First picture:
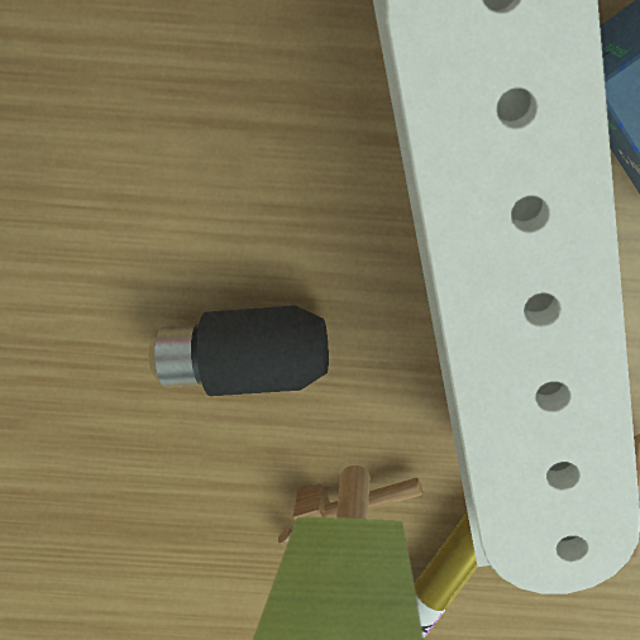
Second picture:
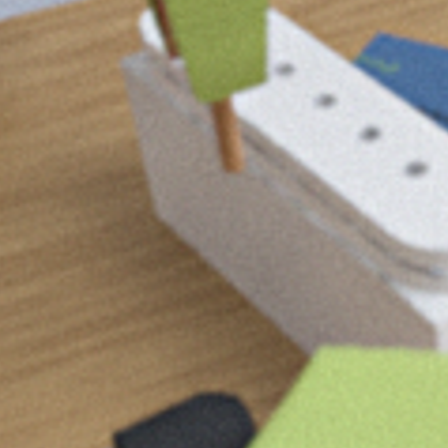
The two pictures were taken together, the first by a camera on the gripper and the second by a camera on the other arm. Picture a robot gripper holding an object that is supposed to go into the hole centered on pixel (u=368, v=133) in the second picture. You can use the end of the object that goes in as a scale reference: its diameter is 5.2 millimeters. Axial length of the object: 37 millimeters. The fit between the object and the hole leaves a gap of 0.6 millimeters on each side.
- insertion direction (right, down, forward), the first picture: [0.02, -0.39, 0.92]
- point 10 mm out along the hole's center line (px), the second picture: [364, 98]
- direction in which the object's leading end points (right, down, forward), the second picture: [0.03, 0.70, 0.72]
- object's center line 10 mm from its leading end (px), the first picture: [352, 511]
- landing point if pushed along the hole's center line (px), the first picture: [357, 441]
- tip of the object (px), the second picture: [234, 167]
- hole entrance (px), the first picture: [552, 396]
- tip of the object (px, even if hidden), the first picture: [355, 475]
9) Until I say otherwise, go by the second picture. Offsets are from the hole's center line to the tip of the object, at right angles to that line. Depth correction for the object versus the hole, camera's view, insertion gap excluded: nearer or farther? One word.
farther
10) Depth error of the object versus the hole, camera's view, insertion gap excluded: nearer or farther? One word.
nearer
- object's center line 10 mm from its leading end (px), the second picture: [227, 130]
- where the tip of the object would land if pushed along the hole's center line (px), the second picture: [241, 208]
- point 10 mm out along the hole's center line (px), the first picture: [563, 425]
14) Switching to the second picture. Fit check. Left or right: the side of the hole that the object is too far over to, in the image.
Left
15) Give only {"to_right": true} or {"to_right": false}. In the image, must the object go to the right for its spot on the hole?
{"to_right": true}
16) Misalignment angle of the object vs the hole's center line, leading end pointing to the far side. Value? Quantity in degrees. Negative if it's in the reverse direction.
0
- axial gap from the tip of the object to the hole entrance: 11.2 mm
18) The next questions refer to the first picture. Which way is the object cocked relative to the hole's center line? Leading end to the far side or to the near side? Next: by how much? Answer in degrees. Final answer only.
0 deg
